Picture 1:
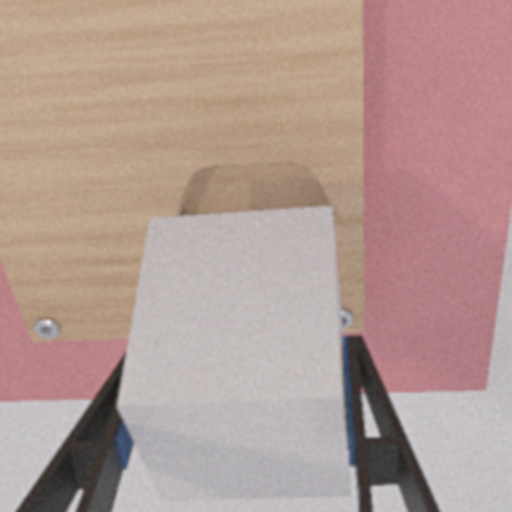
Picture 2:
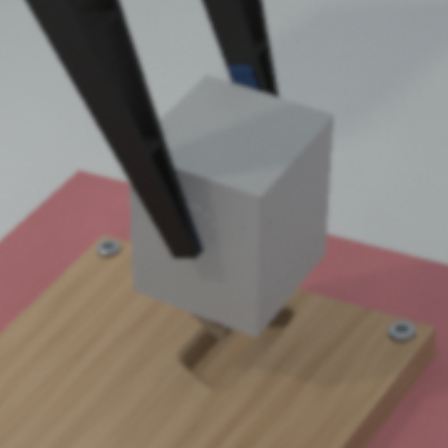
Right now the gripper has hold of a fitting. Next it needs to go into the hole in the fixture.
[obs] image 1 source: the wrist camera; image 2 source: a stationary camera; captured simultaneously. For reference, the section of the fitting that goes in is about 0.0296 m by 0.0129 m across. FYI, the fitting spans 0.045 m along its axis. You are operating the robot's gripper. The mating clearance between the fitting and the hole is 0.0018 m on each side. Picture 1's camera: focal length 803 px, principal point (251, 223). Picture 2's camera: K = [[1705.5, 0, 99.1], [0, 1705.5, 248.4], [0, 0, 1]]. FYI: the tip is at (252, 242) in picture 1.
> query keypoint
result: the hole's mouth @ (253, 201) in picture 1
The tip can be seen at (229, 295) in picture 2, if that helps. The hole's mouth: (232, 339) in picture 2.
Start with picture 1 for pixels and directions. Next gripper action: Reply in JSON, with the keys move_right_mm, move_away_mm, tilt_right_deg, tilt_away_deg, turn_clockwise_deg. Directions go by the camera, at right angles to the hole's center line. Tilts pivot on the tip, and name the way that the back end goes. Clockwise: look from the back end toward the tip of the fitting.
{"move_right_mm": -0.4, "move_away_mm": -0.5, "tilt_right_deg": -1, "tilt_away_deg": -7, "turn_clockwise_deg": 2}
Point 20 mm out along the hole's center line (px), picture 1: (248, 265)
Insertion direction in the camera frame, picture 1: [0.05, -0.62, 0.78]
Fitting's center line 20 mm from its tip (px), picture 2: (230, 226)
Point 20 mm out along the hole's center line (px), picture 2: (223, 269)
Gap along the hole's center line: 12.7 mm
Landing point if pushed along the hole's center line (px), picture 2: (235, 339)
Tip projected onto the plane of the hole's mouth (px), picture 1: (255, 203)
